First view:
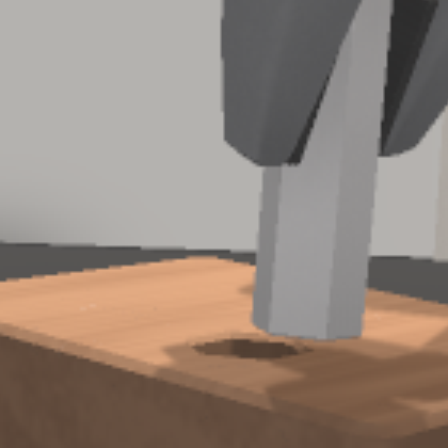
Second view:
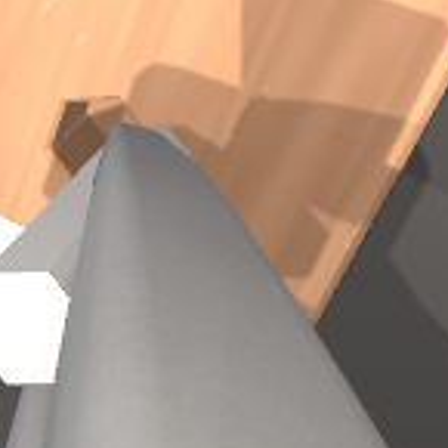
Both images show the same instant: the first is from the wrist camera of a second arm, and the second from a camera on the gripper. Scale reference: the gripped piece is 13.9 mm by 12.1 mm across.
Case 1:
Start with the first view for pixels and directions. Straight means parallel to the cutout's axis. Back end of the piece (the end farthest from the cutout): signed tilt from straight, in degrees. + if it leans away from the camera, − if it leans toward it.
3°
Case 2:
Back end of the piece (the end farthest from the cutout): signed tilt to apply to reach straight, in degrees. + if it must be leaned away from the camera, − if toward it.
-3°
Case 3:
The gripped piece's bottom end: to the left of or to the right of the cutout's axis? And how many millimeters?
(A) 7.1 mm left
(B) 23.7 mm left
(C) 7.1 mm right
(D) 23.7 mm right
C
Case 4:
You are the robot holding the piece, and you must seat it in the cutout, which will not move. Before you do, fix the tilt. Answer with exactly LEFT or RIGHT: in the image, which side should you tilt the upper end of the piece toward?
LEFT
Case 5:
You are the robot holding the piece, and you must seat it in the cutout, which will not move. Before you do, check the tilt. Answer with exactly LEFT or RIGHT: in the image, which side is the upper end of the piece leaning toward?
RIGHT
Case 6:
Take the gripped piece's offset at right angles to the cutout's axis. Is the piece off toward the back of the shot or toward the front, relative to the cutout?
Toward the front
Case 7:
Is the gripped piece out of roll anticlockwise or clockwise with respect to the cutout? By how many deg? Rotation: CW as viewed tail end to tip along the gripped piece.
1° anticlockwise
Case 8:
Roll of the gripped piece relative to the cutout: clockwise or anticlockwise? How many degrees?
1° anticlockwise
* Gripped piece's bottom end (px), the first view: x=306, y=331
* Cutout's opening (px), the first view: x=248, y=345
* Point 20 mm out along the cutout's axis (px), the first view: x=254, y=187
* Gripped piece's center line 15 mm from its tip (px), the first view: x=316, y=209
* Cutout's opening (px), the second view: x=99, y=148
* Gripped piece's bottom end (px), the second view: x=150, y=172
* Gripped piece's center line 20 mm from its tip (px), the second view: x=103, y=231
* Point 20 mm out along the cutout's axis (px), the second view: x=44, y=211
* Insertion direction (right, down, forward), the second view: [0.32, -0.42, 0.85]
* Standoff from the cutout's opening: 3.0 mm
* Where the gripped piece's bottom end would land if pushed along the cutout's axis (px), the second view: x=157, y=163
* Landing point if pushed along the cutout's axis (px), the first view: x=304, y=354
